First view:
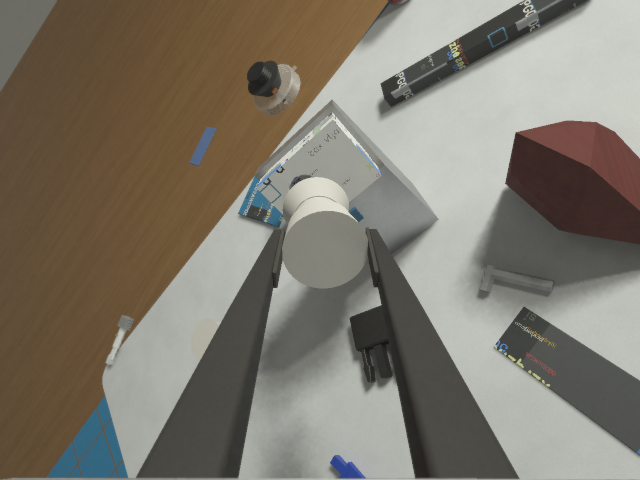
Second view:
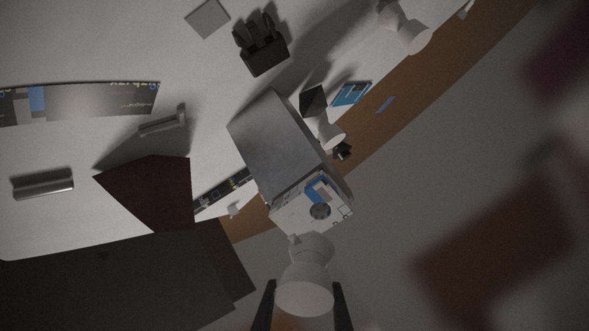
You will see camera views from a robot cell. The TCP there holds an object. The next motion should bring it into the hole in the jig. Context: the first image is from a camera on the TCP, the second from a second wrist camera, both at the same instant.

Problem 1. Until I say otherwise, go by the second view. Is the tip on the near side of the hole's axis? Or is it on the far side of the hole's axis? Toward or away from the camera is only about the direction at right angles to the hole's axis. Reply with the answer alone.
far side
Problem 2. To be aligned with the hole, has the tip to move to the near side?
yes
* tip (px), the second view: (313, 239)
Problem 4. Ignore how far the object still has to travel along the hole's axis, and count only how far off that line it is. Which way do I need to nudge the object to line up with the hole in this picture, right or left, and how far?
Right, 5 mm
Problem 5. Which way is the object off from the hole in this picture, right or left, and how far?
Left, 5 mm
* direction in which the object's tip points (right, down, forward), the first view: [-0.09, -0.44, 0.89]
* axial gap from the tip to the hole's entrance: 25 mm
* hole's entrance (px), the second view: (320, 210)
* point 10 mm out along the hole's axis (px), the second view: (321, 219)
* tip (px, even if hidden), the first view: (314, 199)
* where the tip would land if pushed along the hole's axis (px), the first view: (315, 180)
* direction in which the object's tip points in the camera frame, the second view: [0.15, -0.37, 0.92]
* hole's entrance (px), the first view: (304, 190)
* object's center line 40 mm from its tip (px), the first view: (323, 243)
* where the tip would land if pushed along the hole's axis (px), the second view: (312, 216)
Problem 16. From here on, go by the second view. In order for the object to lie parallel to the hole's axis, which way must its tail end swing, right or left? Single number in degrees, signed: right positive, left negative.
6
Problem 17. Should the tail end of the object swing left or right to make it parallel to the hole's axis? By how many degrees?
right, 6°
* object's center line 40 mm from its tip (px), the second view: (305, 291)
